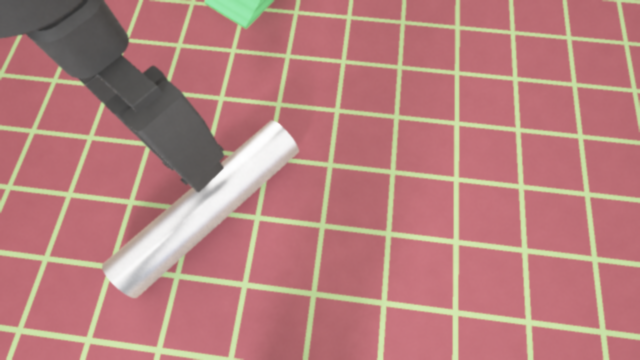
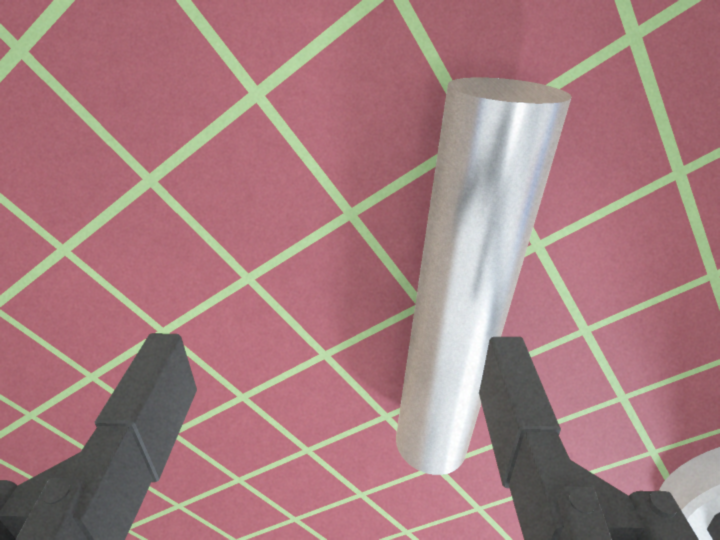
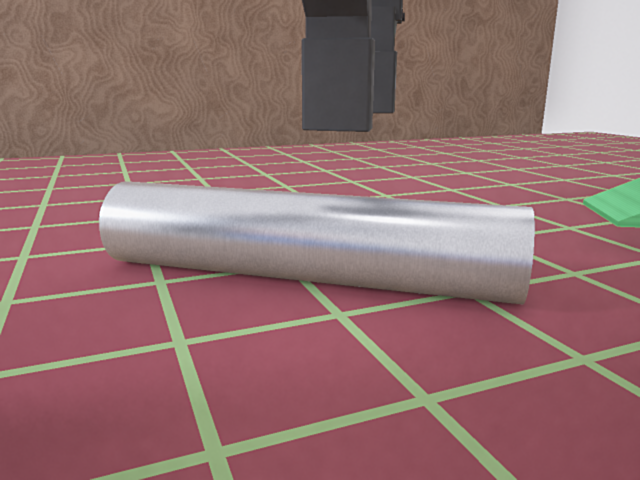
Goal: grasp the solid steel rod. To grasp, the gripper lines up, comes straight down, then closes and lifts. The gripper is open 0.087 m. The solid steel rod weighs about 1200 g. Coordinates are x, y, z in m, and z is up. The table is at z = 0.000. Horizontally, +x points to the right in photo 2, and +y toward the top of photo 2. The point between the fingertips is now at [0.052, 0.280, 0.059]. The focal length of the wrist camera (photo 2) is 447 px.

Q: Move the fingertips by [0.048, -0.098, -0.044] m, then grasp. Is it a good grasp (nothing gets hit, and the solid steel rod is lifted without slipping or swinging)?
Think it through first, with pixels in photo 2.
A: Open fingertips: [356, 443] and [532, 445]
Their height above the table: 0.015 m
Way in: clear.
The fingers overlap it by 0.019 m from their tips.
Width at the pads: 0.034 m
Once gripped, the pads press on it head-on.
Weight: about 1200 g
Center of mass: [459, 310], 0.080 m horizontally from the middle of where it's gripped
That's more twist than the pads can resist.
Answer: No

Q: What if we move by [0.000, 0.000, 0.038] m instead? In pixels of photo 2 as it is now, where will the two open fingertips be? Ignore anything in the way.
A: [132, 485] and [519, 492]

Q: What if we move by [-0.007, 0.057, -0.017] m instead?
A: [141, 156] and [476, 156]

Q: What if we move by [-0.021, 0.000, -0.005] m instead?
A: [127, 351] and [410, 354]

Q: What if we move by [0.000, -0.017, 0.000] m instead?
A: [201, 402] and [475, 405]

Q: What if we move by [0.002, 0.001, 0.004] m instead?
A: [191, 370] and [492, 373]

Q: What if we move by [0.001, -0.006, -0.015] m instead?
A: [212, 343] and [473, 346]

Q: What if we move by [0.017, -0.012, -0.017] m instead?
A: [262, 352] and [517, 355]
